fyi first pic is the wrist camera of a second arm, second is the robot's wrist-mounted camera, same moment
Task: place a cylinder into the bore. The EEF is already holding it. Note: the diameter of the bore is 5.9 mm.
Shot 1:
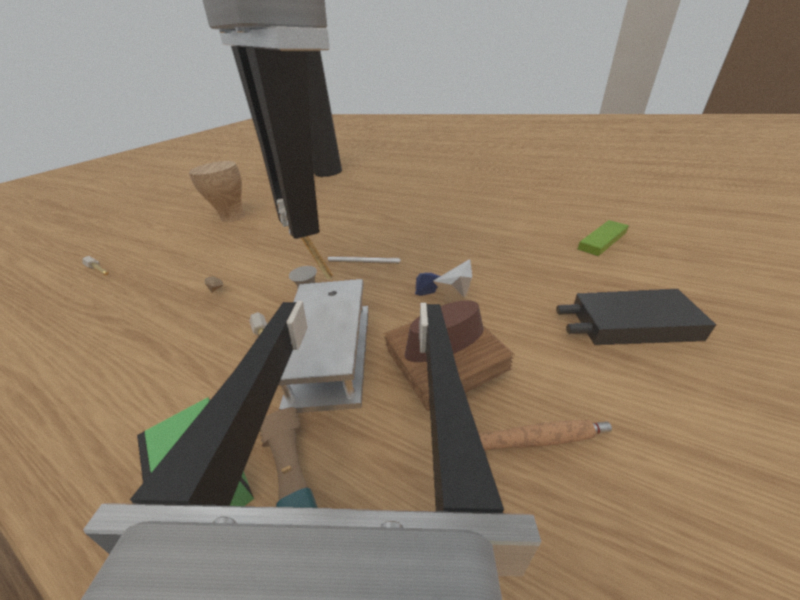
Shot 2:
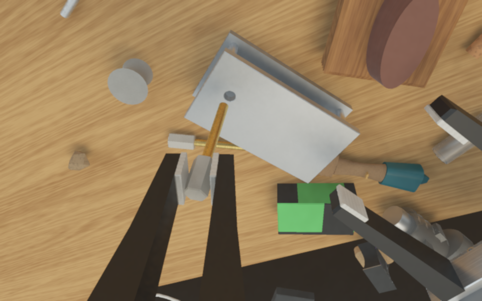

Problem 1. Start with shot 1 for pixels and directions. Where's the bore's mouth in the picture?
(332, 293)
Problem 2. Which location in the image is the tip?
(330, 277)
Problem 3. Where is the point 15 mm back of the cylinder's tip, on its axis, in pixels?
(318, 259)
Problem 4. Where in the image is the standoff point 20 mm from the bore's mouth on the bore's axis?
(325, 267)
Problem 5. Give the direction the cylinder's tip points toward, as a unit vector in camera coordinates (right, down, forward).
[0.36, 0.72, 0.60]
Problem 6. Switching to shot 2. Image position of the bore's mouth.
(229, 96)
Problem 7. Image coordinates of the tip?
(224, 104)
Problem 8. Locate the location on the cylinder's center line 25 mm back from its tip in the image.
(211, 144)
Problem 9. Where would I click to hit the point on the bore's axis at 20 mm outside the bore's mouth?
(225, 117)
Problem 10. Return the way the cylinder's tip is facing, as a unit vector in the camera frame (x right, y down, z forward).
[0.20, -0.78, 0.59]
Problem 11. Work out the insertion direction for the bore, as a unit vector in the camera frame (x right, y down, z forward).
[0.08, -0.62, 0.78]
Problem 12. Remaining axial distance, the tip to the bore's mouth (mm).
11 mm
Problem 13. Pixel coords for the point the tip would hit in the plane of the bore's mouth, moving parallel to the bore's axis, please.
(226, 93)
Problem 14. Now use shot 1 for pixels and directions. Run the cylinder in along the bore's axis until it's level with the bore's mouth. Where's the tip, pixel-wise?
(333, 291)
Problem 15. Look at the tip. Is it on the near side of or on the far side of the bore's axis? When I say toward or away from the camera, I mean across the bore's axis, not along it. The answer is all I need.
far side
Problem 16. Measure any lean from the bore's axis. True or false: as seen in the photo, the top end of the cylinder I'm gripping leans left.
True
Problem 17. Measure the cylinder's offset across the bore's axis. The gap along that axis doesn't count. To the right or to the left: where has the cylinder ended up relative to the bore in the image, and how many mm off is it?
To the right, 1 mm
